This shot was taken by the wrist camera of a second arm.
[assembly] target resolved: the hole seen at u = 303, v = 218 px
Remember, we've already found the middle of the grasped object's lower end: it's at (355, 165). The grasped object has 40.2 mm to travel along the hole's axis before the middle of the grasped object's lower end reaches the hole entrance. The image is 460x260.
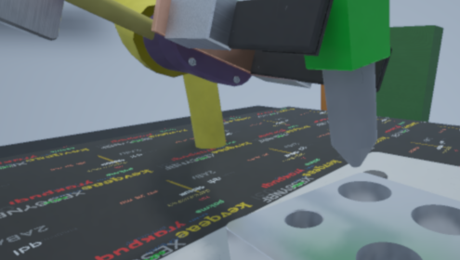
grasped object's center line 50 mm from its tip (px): (348, 72)
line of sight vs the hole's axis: 62 degrees
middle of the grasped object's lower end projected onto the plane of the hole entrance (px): (352, 226)
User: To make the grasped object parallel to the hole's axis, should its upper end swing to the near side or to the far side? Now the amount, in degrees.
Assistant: far side, 9 degrees
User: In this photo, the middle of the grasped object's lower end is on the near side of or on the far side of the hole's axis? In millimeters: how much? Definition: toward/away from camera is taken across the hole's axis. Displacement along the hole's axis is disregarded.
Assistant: near side, 9.3 mm
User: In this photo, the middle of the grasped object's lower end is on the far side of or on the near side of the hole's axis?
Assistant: near side
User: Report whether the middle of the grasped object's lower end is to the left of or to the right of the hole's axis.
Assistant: right
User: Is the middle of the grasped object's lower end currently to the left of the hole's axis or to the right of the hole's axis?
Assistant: right
